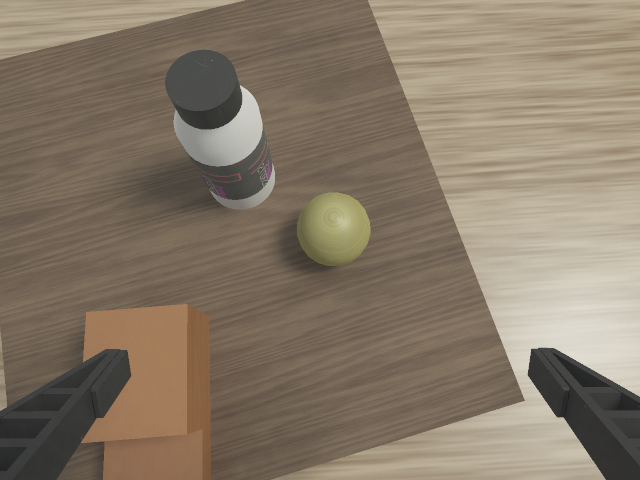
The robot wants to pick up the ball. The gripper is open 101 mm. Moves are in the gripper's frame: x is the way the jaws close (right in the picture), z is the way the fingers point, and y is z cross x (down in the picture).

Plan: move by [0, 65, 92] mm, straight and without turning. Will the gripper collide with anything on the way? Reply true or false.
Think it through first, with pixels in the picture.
Path of the gripper's tip: [328, 361] to [328, 373]
Height above the table: 127 mm to 14 mm
After 91 mm, a finger hits the stepped plastic block at [186, 392].
Answer: true
